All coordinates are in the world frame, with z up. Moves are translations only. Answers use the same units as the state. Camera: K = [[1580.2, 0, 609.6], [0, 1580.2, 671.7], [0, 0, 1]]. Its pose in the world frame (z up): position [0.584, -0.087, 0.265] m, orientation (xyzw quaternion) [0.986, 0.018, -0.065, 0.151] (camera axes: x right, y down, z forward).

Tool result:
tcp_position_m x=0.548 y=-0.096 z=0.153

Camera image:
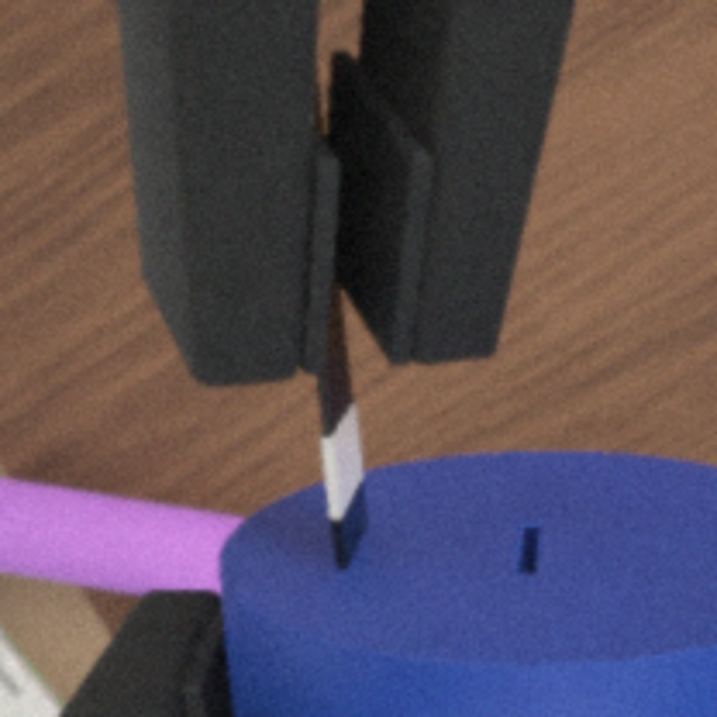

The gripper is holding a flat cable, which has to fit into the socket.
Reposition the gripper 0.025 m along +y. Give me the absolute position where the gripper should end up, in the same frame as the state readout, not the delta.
x=0.548 y=-0.071 z=0.153
